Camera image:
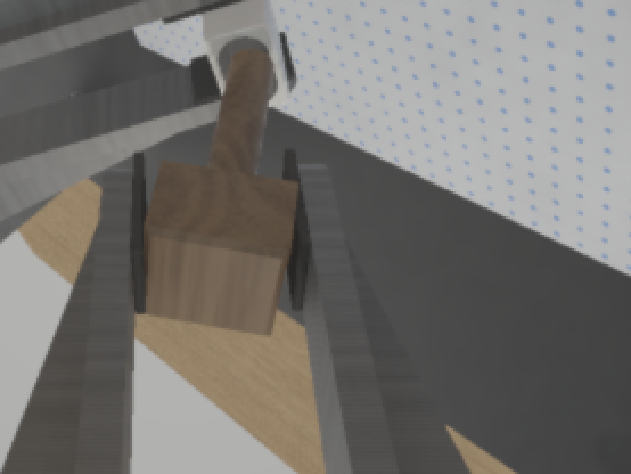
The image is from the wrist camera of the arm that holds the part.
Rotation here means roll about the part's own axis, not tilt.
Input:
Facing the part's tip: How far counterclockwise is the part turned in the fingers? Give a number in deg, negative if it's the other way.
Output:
4
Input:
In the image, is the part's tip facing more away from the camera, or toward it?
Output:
Away
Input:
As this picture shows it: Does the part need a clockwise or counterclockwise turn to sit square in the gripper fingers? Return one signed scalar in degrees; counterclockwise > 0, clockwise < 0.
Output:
4
